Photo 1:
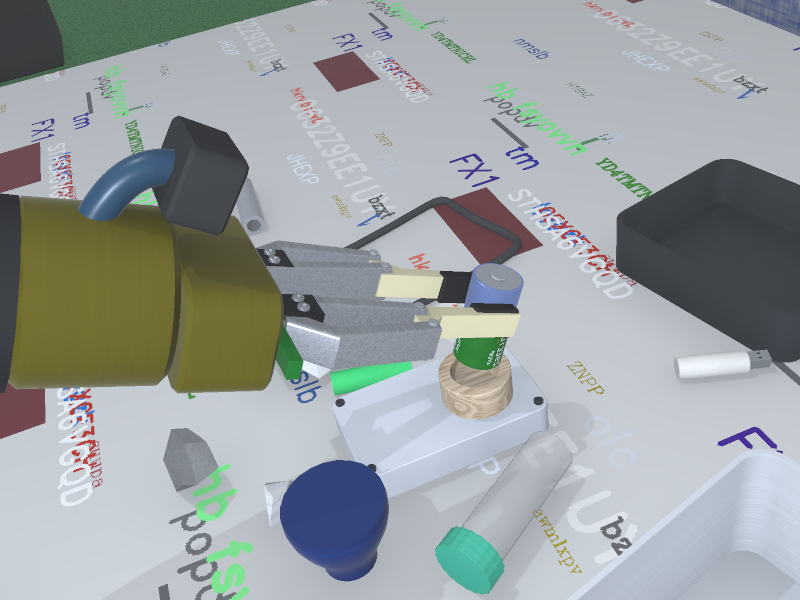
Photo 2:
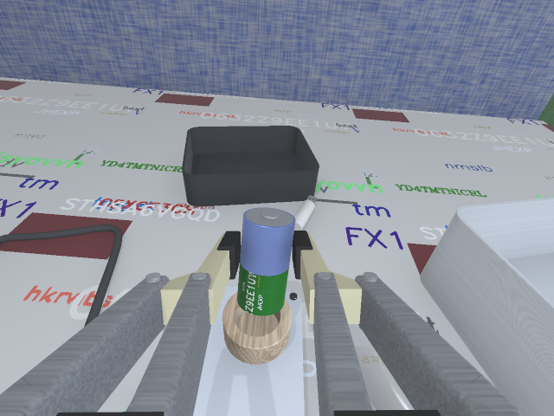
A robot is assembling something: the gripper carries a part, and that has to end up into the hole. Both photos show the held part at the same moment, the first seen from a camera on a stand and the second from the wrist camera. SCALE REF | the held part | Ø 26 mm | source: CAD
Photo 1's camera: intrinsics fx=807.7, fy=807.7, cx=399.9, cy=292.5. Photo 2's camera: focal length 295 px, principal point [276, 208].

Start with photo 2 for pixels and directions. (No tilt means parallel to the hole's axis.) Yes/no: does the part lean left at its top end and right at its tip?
no

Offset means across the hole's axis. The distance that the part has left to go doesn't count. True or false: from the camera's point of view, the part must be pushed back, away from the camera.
False

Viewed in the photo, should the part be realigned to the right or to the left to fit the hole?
Left

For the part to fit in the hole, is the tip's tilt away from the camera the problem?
No

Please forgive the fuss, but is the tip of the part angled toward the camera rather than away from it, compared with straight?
Yes

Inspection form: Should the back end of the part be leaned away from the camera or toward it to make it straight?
The back end should be leaned 18° toward the camera.
